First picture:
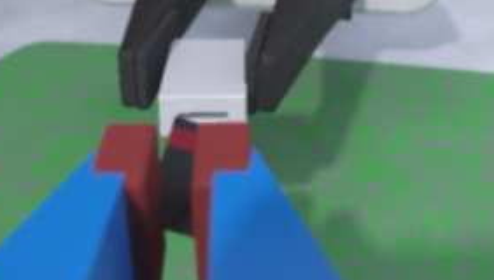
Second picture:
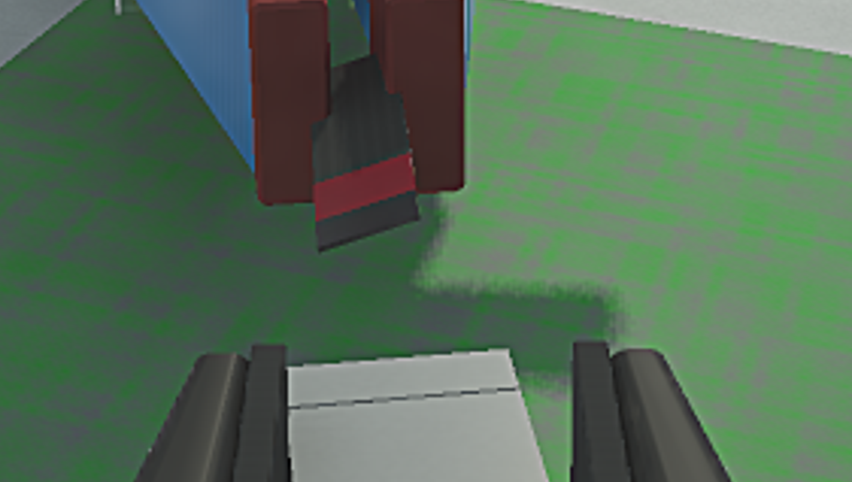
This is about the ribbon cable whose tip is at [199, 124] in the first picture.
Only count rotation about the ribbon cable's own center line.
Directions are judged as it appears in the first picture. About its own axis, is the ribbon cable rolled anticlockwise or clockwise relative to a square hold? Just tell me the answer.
clockwise

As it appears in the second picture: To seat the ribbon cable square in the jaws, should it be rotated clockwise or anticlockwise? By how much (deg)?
clockwise, 18°

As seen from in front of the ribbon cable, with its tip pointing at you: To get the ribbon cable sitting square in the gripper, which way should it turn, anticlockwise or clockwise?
clockwise

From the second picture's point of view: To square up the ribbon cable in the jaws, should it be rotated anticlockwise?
no
